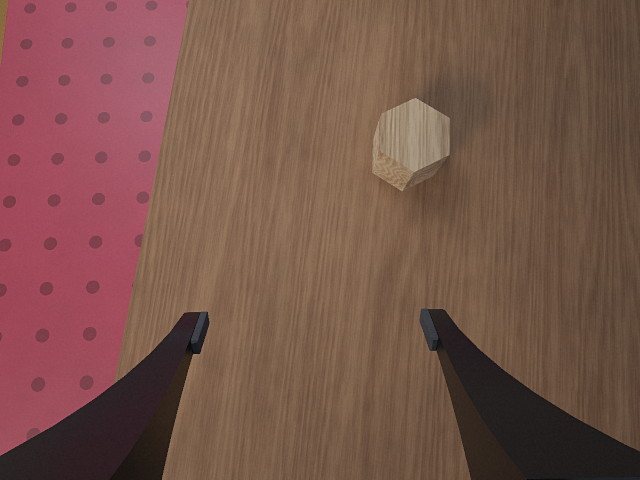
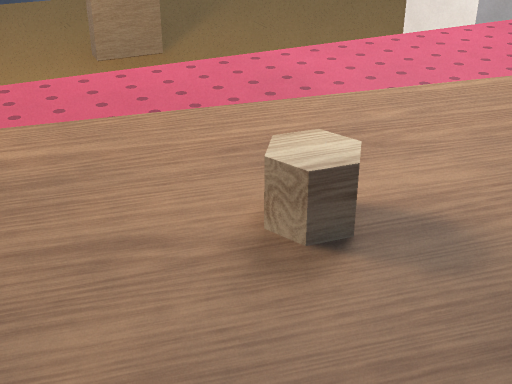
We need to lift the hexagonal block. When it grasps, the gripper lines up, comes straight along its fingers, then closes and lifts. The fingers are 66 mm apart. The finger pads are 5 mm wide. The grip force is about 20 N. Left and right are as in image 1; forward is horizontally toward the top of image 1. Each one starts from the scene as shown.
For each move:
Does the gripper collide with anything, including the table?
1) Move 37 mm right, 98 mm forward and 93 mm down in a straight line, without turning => Yes.
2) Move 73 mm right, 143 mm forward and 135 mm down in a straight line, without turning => Yes.
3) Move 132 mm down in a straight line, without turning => Yes.
